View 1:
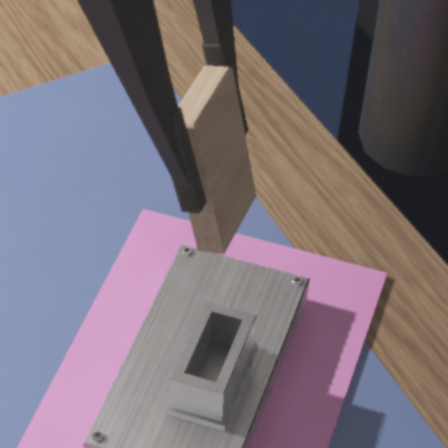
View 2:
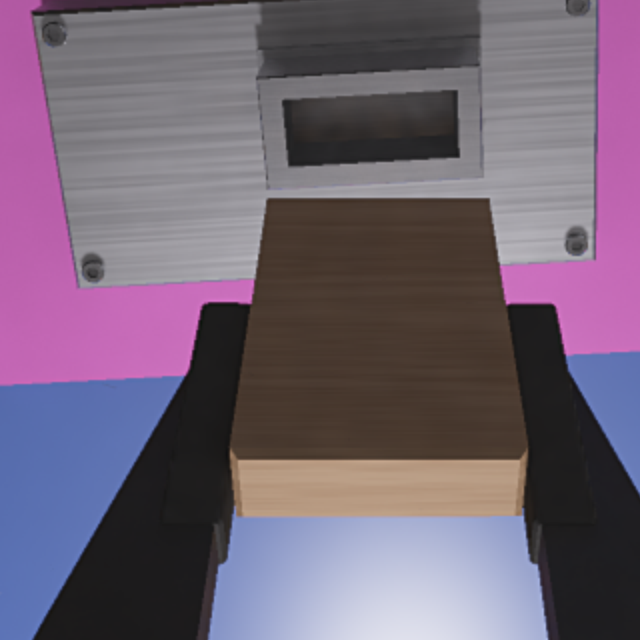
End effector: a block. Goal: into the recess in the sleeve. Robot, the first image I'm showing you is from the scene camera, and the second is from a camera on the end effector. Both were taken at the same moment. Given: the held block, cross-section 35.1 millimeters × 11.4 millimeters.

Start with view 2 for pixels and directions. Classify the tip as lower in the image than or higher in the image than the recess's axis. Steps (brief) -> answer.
Tip at (378, 225), recess at (371, 128)
Gap along the axis ≈ 80.8 mm
Pushed straight in, it lands at (378, 109)
Its miss has a component of 19.7 px toward the top of the picture
Scale that way ≈ 4.35 px/mm
Offset = 19.7 / 4.35 = 4.5 mm
So: higher
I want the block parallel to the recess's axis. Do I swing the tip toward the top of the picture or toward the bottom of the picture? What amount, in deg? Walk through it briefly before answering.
Tip at (378, 225)
50 mm back along its center line: (378, 433)
If it were straight, that would be at (377, 357)
The difference has a component of 80.5 px toward the bottom of the picture
At about 7.19 px/mm, that's 80.5 / 7.19 = 11.2 mm
Its rear end leans asin(11.2 / 50) = 13° that way, so its tip points toward the top of the picture
So: down, 13°
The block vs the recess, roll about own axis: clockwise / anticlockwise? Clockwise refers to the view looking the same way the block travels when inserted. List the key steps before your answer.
Across its tip, its midline runs from (275, 225) to (480, 225)
Matched to the recess, that would run from (275, 230) to (480, 219)
So it's rolled about 4° clockwise
So: clockwise
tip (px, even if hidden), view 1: (228, 224)
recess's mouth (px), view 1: (213, 345)
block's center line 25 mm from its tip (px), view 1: (216, 173)
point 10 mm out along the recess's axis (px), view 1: (214, 332)
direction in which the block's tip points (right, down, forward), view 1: [0.20, 0.58, 0.79]
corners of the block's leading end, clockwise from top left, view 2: (273, 199), (482, 200), (479, 249), (276, 249)
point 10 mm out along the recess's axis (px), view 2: (371, 140)
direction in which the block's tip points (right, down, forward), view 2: [-0.01, -0.58, 0.82]
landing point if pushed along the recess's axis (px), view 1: (221, 351)
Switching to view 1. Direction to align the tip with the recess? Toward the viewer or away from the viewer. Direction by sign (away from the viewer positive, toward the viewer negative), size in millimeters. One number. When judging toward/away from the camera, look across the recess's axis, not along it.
3.0
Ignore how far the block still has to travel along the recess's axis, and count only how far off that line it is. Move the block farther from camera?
Yes
